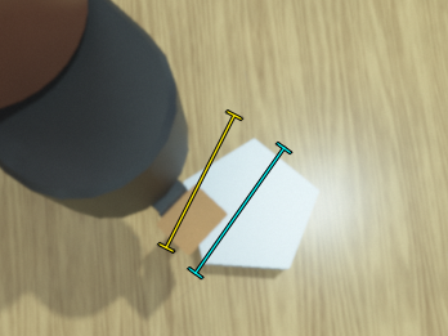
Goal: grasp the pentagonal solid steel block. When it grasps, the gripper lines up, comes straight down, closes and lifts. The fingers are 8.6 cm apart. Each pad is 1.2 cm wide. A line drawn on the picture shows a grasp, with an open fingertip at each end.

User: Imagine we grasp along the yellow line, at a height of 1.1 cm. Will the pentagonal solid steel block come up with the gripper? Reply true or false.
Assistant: false
